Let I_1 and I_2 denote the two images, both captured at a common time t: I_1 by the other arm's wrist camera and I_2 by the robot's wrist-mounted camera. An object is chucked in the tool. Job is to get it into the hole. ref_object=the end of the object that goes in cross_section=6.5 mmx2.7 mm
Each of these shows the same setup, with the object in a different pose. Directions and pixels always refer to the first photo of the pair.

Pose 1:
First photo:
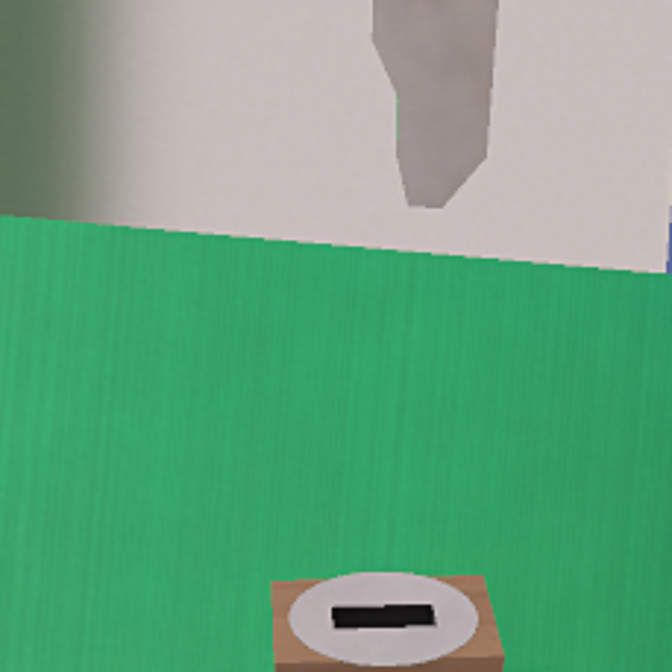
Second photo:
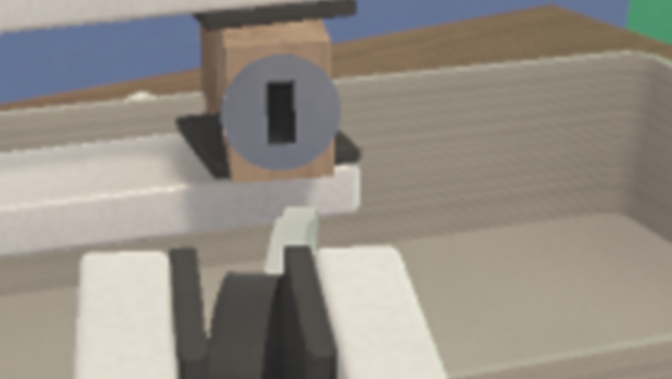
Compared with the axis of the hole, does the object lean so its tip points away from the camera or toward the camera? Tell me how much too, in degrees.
Away, 11 degrees

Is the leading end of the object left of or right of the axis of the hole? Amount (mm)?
Right, 2 mm

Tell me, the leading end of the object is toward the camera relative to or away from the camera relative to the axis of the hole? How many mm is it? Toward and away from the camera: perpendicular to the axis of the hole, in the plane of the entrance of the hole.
0 mm
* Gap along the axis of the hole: 27 mm

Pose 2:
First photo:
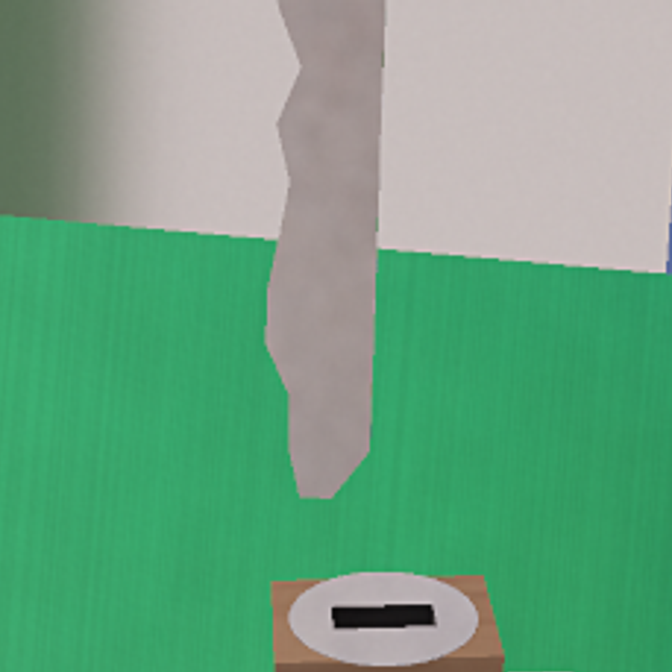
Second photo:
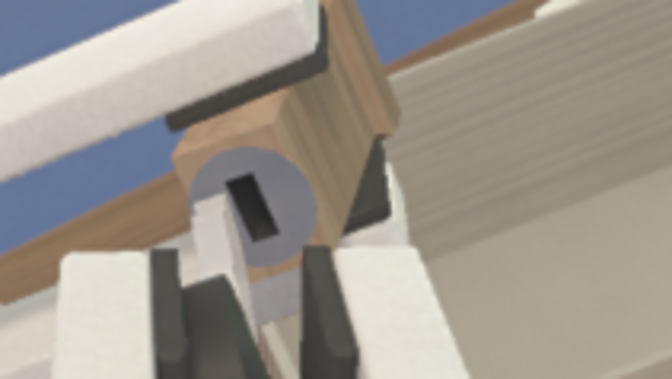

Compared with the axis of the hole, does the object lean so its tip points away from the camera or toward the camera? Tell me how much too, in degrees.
Toward, 15 degrees

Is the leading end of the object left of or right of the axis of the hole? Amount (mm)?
Left, 4 mm

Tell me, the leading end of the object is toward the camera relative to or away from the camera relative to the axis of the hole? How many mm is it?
0 mm
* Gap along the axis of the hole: 9 mm

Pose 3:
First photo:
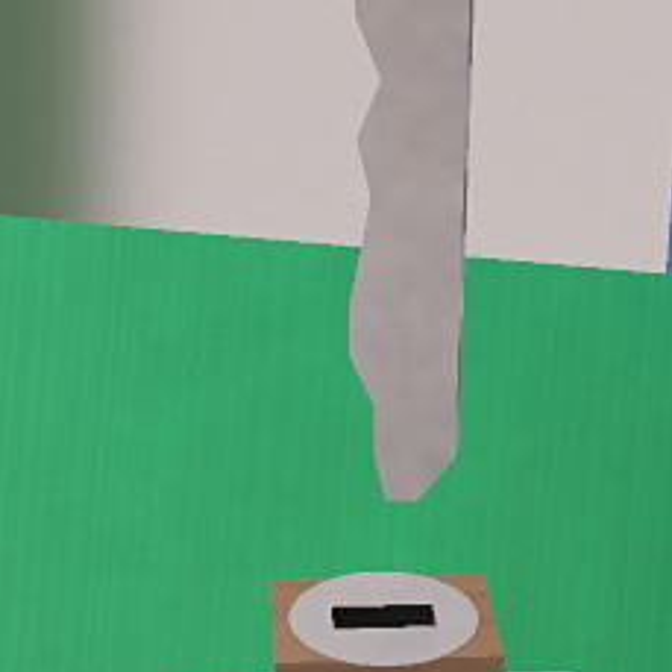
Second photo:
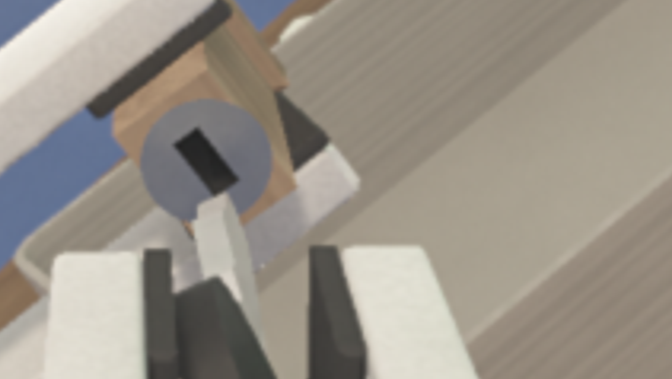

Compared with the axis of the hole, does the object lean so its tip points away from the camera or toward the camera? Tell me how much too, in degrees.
0 degrees

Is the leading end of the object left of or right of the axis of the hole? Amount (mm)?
Right, 1 mm

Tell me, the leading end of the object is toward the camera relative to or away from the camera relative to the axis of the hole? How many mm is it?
0 mm
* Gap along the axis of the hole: 9 mm

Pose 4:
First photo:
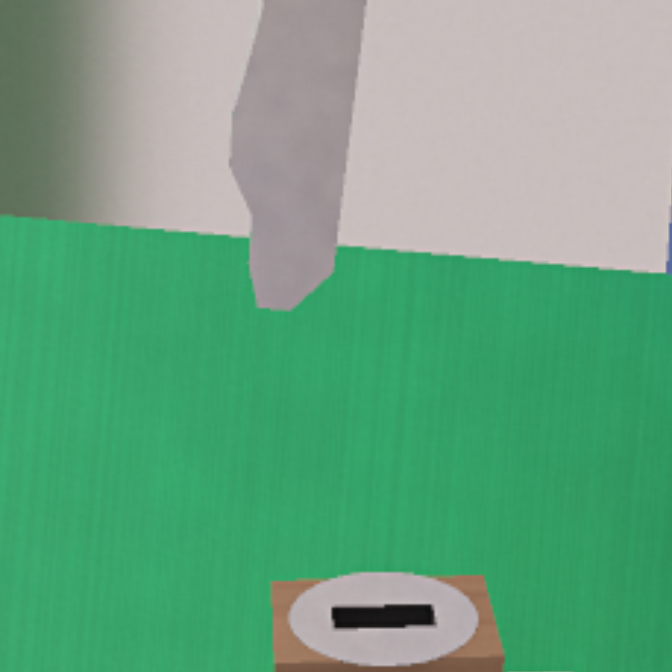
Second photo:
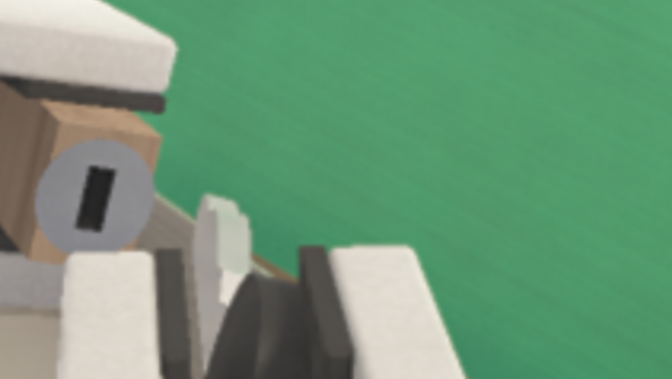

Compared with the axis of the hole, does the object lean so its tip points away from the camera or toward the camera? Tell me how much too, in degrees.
Away, 17 degrees

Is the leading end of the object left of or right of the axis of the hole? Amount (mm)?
Left, 7 mm

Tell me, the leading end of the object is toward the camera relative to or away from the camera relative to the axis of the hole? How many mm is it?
Away, 3 mm
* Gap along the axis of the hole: 21 mm
